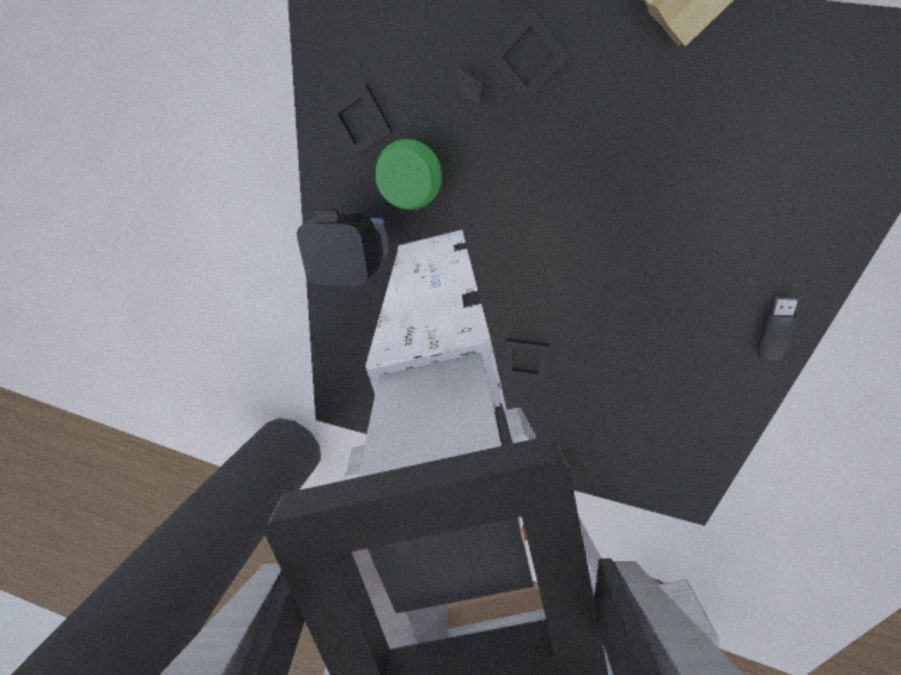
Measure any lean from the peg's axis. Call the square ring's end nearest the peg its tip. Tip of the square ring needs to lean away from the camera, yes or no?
No

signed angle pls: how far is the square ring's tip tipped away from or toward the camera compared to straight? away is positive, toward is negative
+5.3°

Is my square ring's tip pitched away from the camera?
Yes.

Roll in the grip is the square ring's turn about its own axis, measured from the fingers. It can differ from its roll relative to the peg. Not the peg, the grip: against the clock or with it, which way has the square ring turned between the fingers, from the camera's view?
against

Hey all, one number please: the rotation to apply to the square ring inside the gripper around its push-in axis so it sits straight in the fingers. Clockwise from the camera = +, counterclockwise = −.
13.5°

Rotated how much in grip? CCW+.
+13.5°
